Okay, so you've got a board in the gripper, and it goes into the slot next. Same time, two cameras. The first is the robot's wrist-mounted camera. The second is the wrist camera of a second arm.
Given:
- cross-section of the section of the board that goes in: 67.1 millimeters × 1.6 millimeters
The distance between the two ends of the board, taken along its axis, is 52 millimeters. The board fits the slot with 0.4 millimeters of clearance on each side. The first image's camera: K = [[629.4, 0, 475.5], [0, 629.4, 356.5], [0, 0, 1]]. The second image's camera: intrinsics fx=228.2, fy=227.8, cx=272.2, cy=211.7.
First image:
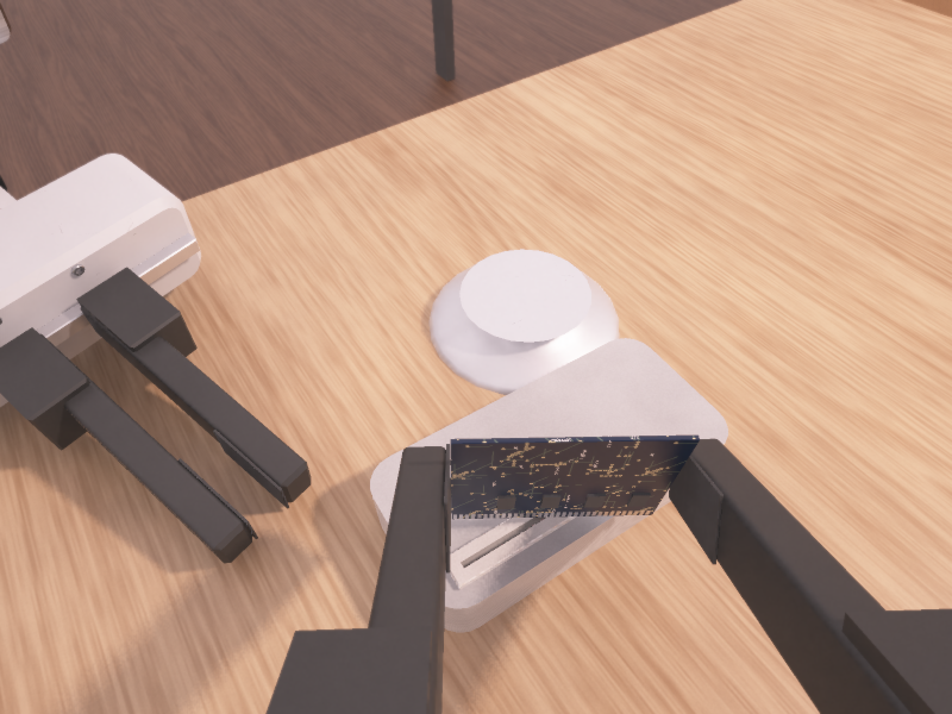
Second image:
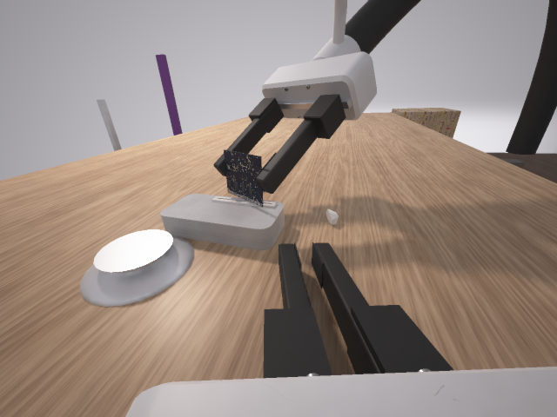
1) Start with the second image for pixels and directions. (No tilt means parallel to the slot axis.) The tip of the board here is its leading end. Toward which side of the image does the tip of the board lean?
Left

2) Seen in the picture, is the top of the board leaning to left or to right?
right

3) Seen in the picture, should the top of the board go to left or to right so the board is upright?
left

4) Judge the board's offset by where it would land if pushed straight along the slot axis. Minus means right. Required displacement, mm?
0.7 mm

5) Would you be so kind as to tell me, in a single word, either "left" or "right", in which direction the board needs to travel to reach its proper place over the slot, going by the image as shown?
left

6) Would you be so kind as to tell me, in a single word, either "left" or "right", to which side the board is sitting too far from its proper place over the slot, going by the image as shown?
right

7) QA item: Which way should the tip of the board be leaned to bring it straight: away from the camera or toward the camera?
The tip should be leaned 4° away from the camera.

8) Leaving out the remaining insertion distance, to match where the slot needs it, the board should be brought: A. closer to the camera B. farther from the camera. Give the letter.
A

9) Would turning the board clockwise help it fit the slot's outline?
No.

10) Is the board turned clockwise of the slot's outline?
Yes.
